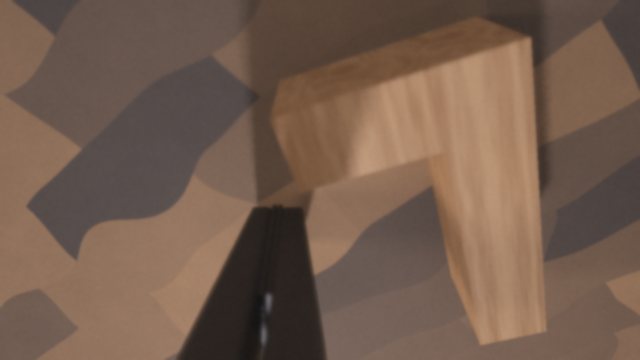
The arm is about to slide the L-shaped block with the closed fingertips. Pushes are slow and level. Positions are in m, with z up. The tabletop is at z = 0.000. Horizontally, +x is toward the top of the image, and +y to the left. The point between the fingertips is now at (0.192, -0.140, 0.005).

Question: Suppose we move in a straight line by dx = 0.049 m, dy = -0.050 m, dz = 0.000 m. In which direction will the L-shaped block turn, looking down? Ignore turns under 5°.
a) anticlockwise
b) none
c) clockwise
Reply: c

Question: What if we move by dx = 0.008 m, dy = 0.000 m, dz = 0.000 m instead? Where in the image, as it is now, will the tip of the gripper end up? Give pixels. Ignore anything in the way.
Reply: (277, 207)

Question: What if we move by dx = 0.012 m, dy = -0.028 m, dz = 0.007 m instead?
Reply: (381, 208)

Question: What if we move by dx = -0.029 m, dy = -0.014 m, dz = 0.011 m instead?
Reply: (328, 326)

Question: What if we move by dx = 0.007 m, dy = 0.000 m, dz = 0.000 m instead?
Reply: (277, 208)
